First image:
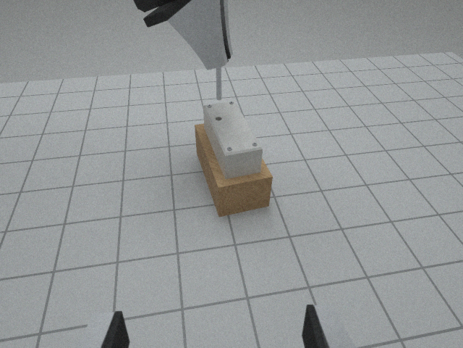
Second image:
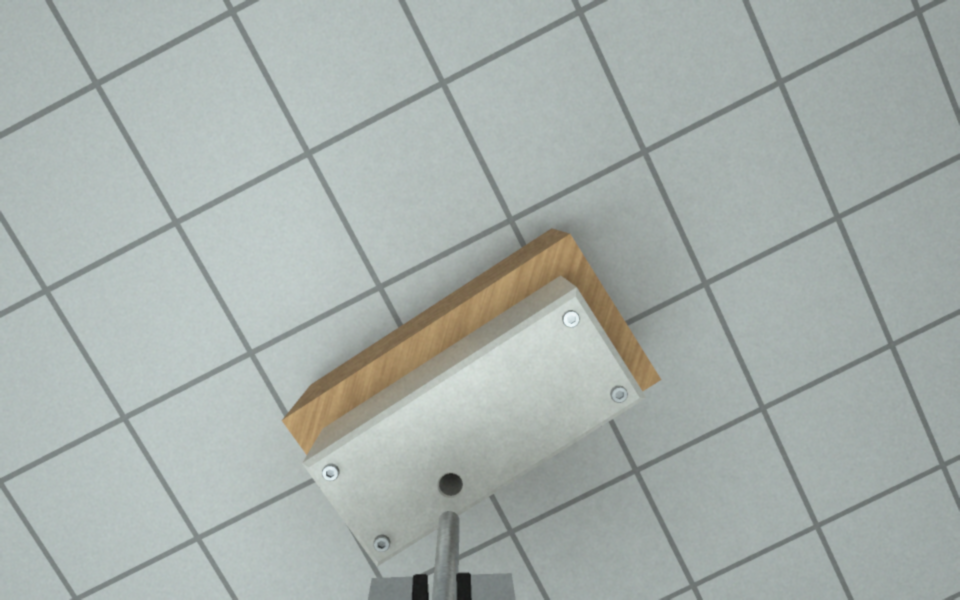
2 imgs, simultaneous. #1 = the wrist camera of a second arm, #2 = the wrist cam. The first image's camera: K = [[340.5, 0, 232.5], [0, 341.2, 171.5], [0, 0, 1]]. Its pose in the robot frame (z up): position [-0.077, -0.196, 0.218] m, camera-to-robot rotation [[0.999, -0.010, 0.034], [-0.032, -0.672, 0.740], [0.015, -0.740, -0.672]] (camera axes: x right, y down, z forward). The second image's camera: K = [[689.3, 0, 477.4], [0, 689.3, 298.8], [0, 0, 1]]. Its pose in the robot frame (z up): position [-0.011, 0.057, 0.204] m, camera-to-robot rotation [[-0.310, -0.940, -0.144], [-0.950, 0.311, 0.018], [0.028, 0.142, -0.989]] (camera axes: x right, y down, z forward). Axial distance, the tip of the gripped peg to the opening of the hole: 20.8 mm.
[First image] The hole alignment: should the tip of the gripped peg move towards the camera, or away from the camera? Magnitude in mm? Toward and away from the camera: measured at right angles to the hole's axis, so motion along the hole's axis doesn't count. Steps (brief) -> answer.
The first image: leading end at (219, 99), hole at (218, 118)
The second image: leading end at (449, 519), hole at (450, 485)
Let g be the gap along the axis, d the offset away from the first image's camera, and s the offset to the right in the first image
s ≈ 0.8 mm
In the first image it looks 17.3 mm out along the axis: 0.84 g + 0.55 d = 17.3
In the second image it looks -0.2 mm across the axis (right is positive): -0.94 d - 0.35 s = -0.2
Solving: g = 20.7 mm, d = -0.1 mm
Answer: 0.1 mm away
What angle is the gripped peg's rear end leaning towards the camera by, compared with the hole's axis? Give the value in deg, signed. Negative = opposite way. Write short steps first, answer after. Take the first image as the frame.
If it were straight, the gripped peg would be seen about 60° from end-on
It's seen about 60° from end-on
Its rear end leans 60 - 60 = 0°
Answer: 0
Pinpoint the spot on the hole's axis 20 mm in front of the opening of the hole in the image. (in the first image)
(218, 100)
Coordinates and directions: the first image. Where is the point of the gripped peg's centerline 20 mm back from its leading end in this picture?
(218, 79)
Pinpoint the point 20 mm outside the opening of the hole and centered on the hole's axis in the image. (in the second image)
(449, 521)
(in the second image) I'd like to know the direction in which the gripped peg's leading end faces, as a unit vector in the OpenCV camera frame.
[-0.02, -0.14, 0.99]
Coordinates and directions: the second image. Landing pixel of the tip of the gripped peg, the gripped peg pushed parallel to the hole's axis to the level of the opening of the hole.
(450, 482)
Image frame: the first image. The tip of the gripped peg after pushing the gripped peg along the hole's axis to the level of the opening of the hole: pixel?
(219, 118)
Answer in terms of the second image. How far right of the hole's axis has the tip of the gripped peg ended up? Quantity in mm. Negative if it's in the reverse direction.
-0.2
